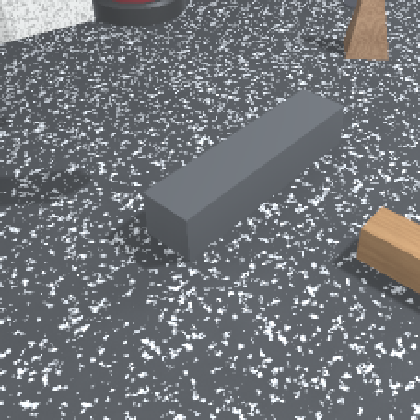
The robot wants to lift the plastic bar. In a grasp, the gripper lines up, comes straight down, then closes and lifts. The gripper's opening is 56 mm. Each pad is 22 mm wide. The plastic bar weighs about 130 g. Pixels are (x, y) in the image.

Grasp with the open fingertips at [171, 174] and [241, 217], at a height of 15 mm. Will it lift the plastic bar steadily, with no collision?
Yes.
